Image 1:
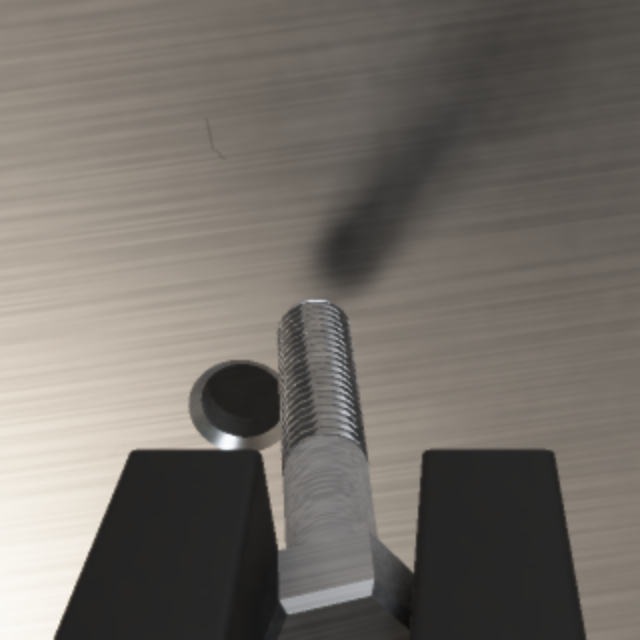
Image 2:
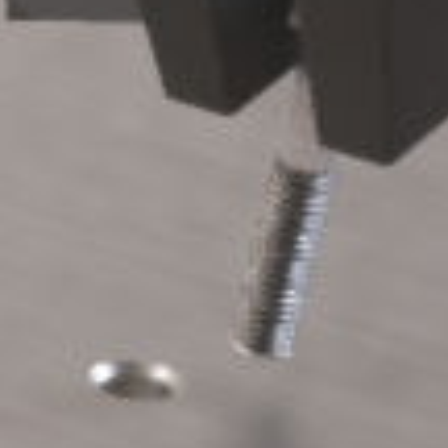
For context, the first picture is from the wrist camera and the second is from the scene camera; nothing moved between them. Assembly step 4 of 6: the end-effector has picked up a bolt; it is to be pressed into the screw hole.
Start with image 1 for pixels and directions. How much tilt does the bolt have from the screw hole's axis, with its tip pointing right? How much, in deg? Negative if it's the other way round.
-8

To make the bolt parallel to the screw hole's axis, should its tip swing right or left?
right

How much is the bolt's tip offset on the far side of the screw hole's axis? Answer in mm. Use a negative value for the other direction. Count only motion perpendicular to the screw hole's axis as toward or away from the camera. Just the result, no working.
-8.8

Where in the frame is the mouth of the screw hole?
[242, 406]

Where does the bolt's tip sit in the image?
[313, 330]

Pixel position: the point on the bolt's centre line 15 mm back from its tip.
[324, 456]

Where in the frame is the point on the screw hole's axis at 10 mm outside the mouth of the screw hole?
[219, 489]

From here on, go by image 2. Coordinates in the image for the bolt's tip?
[261, 344]

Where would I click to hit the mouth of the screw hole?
[137, 380]

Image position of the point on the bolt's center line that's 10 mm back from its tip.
[289, 234]

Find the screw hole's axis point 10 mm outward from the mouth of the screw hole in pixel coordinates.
[149, 264]

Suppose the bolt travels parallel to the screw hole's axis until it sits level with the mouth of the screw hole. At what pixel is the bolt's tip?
[256, 381]

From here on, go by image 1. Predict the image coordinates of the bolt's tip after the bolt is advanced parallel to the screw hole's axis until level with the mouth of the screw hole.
[318, 307]

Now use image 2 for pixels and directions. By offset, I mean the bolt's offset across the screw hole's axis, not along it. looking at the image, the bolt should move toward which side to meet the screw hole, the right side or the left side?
the left side

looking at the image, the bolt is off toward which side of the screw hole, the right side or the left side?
the right side

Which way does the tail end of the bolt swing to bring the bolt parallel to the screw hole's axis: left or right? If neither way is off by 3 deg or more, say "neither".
left

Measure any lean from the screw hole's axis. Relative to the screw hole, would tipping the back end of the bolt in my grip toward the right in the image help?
No
